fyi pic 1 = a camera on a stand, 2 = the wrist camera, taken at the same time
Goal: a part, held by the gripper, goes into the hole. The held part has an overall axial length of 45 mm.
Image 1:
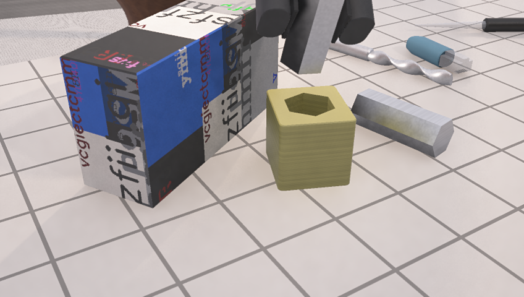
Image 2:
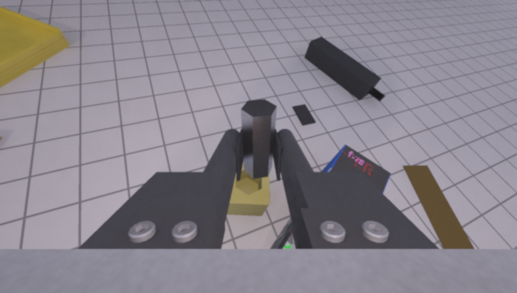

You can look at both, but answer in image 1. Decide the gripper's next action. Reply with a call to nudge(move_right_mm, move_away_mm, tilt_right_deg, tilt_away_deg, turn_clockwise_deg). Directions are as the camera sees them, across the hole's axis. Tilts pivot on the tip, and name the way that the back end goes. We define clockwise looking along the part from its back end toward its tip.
nudge(3.7, 1.4, -11, 14, -20)
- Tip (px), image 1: (302, 60)
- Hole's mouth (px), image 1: (309, 104)
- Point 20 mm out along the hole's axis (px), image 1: (311, 58)
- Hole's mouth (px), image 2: (248, 180)
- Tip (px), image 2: (258, 168)
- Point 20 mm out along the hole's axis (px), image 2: (252, 168)
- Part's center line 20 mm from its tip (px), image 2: (258, 145)
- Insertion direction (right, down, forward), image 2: [-0.15, 0.54, 0.83]
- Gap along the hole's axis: 19.4 mm
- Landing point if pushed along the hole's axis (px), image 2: (254, 180)
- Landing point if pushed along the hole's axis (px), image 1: (300, 105)
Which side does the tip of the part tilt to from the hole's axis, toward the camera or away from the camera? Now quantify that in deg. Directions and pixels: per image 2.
14° toward
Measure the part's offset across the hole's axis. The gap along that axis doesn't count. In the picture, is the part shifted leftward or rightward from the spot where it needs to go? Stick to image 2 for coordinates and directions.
It's shifted rightward.
